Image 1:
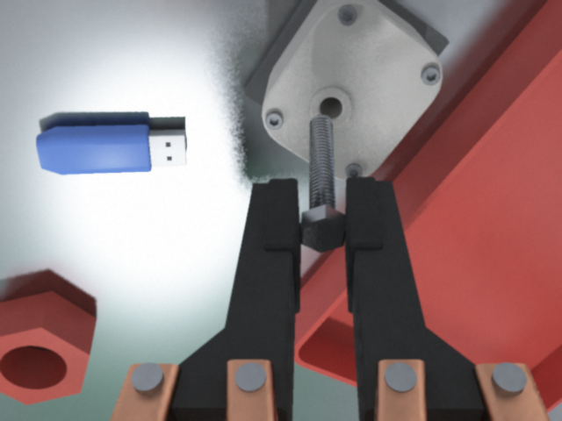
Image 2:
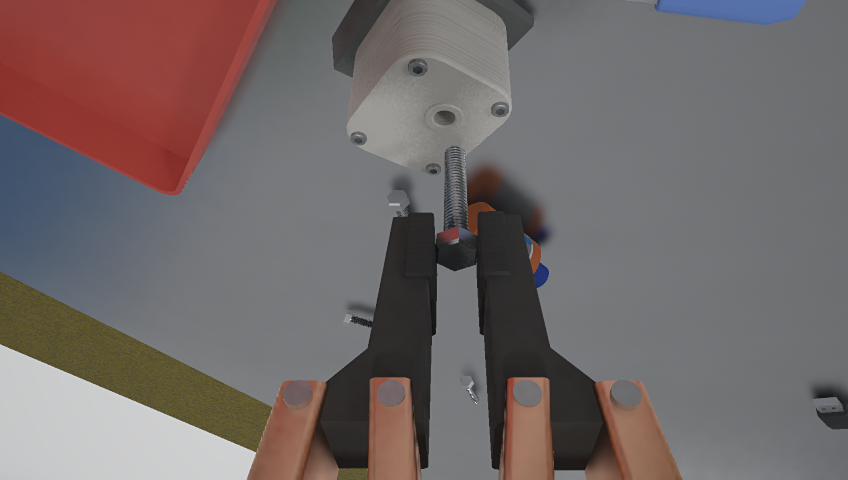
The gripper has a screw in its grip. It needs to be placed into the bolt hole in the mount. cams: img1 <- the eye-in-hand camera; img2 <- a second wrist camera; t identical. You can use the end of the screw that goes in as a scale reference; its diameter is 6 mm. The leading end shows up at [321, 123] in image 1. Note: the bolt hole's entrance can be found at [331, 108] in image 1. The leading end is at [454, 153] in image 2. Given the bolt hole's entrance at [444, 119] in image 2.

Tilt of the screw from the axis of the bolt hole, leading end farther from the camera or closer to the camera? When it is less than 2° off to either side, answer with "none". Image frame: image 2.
farther
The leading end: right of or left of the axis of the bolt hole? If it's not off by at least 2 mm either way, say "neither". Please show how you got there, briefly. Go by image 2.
Leading end at [454, 153], bolt hole at [444, 119]
Gap along the axis ≈ 12.3 mm
Pushed straight in, it lands at [454, 119]
Its miss has a component of 10.2 px right
Scale that way ≈ 3.47 px/mm
Offset = 10.2 / 3.47 = 2.9 mm
Answer: right
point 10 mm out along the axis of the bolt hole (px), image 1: [332, 120]
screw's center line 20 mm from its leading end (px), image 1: [321, 174]
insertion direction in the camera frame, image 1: [0.04, -0.46, 0.89]
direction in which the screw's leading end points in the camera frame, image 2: [0.03, -0.70, 0.72]
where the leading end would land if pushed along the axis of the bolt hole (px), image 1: [320, 108]
